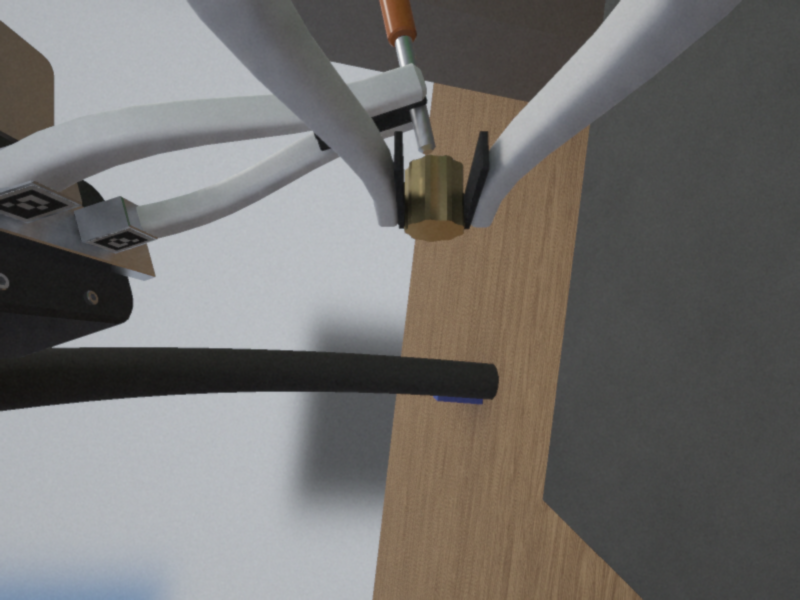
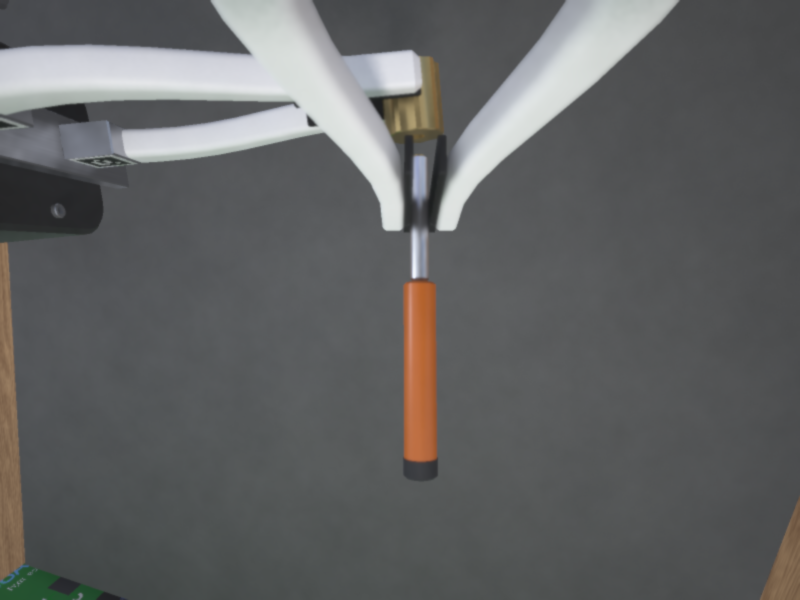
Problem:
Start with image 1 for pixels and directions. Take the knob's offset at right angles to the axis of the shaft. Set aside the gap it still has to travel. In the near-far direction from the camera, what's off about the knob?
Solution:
It's too near the camera.
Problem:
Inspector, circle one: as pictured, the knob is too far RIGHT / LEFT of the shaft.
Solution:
Right
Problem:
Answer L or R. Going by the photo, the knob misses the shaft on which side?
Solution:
R
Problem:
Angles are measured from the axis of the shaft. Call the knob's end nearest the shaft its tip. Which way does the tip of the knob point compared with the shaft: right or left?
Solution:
Right
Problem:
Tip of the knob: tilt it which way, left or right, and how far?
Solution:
11° to the left
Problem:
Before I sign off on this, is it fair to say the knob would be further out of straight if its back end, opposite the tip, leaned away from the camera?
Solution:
No
